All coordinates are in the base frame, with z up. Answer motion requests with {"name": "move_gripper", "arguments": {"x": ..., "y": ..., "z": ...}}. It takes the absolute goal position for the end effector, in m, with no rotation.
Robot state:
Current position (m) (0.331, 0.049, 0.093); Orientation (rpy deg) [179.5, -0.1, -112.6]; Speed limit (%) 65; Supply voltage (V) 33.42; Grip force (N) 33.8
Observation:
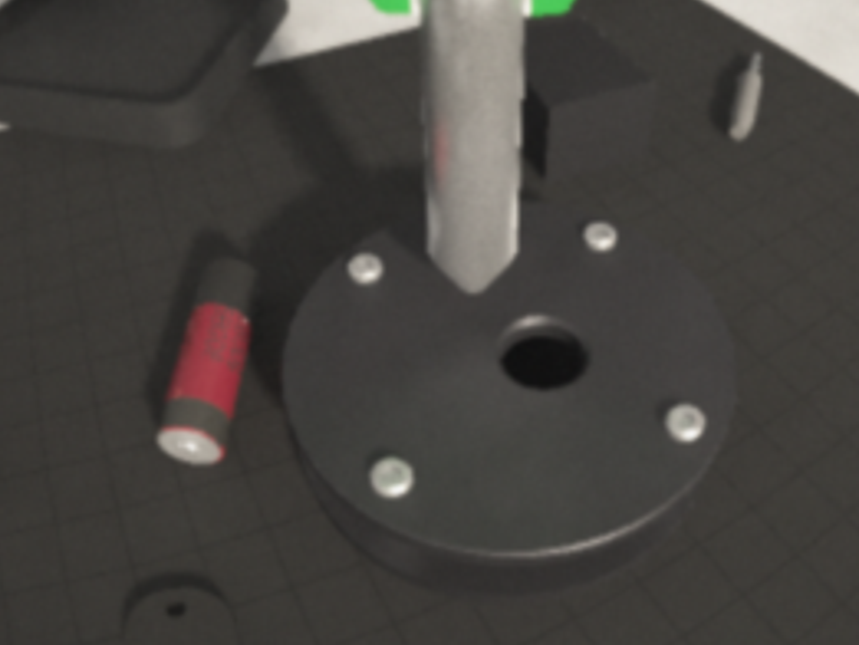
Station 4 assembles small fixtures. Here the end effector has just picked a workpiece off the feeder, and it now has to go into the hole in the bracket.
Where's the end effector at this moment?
(0.331, 0.049, 0.093)
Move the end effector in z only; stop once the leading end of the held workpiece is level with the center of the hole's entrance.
{"name": "move_gripper", "arguments": {"x": 0.331, "y": 0.049, "z": 0.084}}
